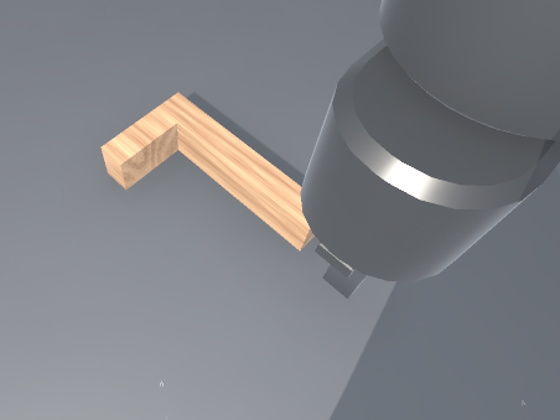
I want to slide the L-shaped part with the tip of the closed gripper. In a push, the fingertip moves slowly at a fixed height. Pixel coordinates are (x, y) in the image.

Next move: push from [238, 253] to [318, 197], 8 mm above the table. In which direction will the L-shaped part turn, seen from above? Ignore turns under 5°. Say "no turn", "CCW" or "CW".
CCW
